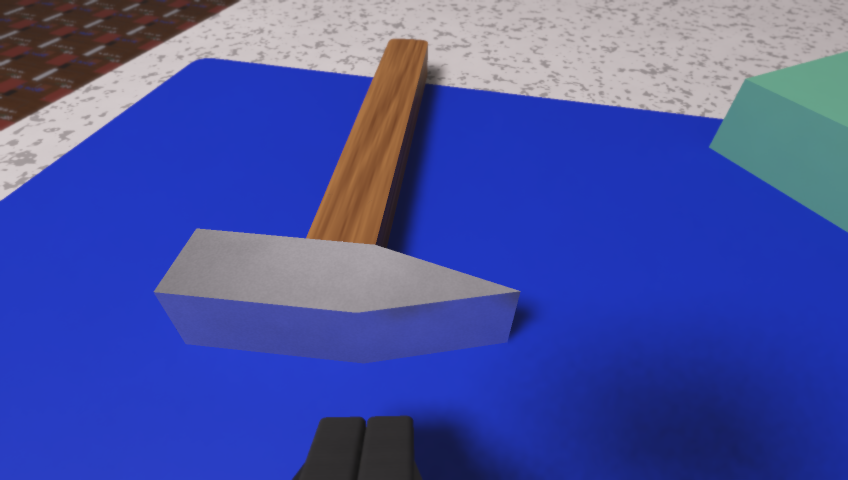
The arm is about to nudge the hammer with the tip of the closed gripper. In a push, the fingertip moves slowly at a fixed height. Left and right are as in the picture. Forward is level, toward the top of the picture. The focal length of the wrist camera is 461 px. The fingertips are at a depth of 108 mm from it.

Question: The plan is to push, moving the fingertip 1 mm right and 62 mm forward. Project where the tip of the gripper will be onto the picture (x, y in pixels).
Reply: (387, 253)

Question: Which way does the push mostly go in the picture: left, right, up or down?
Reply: up

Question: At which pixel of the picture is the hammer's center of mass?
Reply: (327, 273)

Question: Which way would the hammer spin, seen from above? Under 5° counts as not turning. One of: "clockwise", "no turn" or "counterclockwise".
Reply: counterclockwise

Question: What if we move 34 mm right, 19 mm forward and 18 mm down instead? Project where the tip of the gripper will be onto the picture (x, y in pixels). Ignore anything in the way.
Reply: (492, 403)

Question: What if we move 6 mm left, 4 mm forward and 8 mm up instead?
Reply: (338, 412)
